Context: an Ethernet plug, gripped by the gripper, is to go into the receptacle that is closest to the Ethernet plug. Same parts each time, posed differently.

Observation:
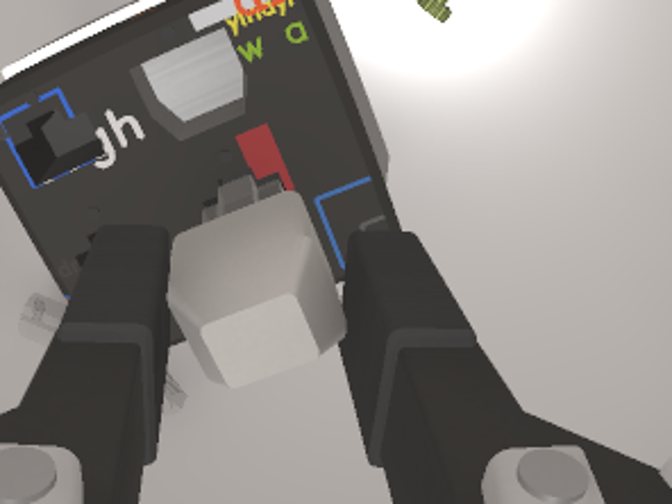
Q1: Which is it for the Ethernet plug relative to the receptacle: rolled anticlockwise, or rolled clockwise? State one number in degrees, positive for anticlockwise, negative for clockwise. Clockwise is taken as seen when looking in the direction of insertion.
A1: 0.0
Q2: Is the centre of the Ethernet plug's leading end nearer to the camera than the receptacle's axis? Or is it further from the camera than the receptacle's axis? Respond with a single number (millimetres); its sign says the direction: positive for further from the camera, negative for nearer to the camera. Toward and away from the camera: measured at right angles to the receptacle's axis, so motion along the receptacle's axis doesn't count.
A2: 0.0
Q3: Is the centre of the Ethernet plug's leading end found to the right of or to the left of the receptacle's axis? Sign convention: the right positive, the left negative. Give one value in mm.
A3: -0.1
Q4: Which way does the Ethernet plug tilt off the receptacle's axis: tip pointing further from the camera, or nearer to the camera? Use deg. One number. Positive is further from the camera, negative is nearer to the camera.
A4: 0.0
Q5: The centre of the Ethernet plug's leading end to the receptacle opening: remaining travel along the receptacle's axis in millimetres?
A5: 2.4 mm

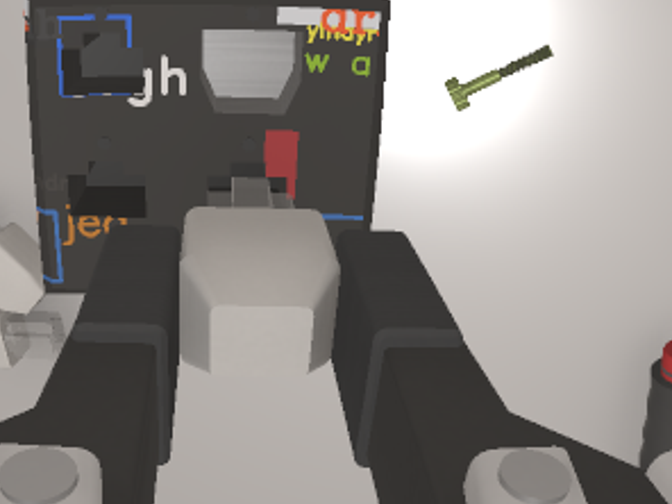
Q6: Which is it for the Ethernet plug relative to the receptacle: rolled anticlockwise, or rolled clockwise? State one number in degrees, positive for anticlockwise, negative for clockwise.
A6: 0.0
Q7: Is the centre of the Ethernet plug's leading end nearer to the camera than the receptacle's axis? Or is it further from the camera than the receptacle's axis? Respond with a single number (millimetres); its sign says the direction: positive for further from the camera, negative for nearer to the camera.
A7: 0.0
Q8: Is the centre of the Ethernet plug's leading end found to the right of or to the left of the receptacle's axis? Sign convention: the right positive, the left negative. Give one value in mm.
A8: 0.0
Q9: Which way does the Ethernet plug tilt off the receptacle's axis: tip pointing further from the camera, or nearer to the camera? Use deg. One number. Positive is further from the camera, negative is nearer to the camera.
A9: 0.0
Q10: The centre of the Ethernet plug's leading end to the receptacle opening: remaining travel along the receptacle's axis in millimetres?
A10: 6.7 mm

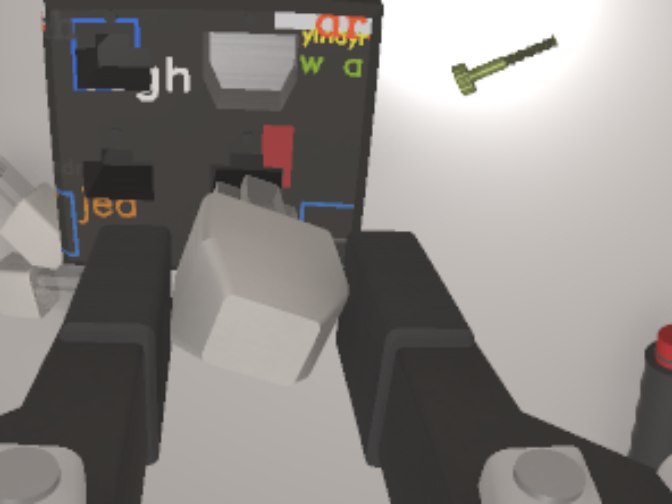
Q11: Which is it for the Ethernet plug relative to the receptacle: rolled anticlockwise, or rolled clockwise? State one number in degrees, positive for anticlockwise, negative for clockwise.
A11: -18.5
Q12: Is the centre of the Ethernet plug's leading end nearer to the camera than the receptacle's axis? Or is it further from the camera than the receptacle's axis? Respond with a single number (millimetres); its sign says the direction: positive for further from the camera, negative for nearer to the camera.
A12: -2.8
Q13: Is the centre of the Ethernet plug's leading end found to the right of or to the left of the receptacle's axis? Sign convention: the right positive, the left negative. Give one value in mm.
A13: +0.7
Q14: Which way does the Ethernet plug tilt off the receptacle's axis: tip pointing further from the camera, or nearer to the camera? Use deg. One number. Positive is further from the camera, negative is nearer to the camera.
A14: +5.3
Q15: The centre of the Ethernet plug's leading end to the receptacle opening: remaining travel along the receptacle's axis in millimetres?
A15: 16.0 mm

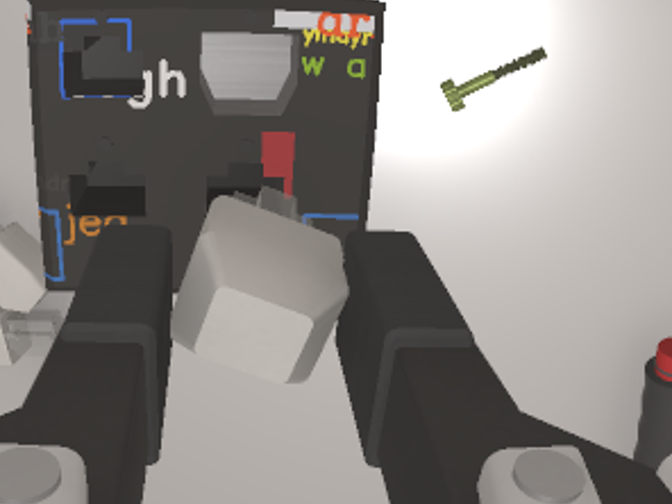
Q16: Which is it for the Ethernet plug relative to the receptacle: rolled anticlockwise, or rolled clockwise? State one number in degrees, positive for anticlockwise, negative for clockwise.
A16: -18.2
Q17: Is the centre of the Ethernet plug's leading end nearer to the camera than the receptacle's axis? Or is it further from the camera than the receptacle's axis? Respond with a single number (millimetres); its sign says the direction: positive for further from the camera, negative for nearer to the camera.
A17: +1.2
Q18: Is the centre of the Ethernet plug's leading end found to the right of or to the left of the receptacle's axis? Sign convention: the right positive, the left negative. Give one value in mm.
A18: +2.6
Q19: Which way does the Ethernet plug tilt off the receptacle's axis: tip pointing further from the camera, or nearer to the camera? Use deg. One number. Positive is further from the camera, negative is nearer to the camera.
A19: +4.4
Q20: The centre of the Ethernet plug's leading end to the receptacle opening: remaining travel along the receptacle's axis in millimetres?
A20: 9.1 mm
